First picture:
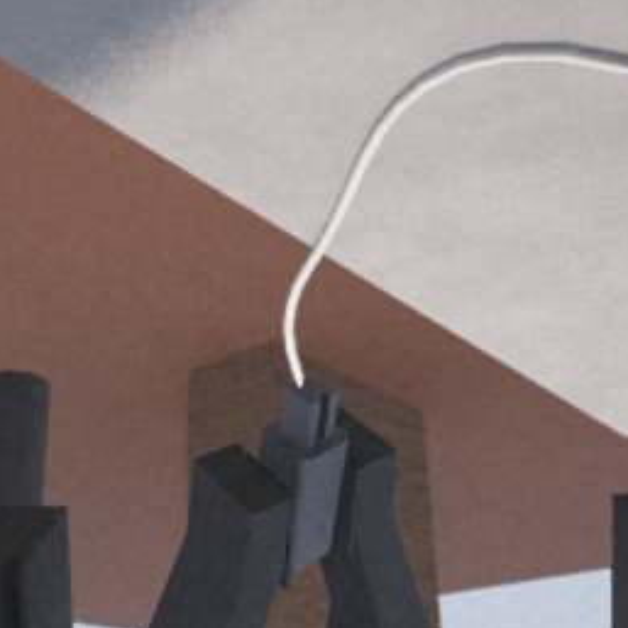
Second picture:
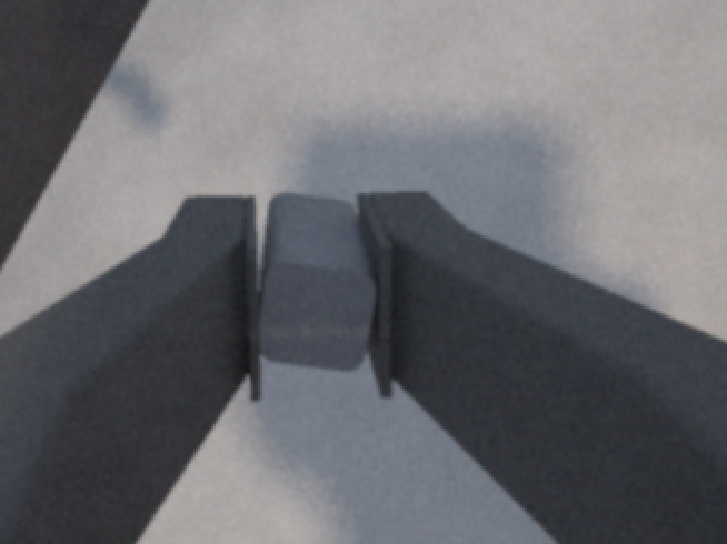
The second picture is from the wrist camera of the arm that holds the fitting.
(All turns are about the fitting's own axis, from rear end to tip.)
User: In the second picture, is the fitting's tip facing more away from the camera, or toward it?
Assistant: away
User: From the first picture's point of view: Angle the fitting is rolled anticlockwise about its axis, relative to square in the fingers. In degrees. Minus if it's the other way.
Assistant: 8
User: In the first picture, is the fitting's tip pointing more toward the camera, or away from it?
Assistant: toward
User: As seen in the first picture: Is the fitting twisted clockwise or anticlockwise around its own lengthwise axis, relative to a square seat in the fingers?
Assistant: anticlockwise
